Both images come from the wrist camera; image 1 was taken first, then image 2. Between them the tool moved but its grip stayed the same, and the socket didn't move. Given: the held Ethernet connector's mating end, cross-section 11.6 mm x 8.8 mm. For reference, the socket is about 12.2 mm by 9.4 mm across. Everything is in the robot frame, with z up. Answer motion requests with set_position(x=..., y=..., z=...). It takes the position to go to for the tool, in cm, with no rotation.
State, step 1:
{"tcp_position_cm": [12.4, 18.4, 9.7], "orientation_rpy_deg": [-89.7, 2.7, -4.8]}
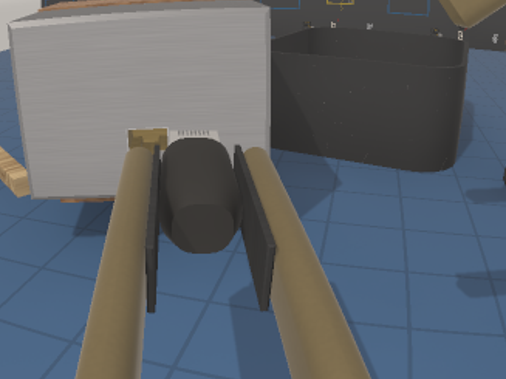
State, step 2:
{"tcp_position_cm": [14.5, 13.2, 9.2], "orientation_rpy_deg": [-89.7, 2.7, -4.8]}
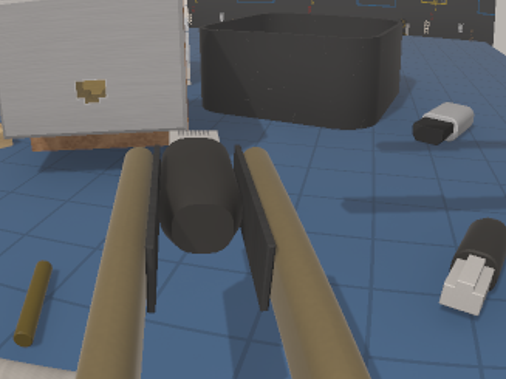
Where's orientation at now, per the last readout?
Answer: [-89.7, 2.7, -4.8]
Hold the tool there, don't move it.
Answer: set_position(x=14.5, y=13.2, z=9.2)
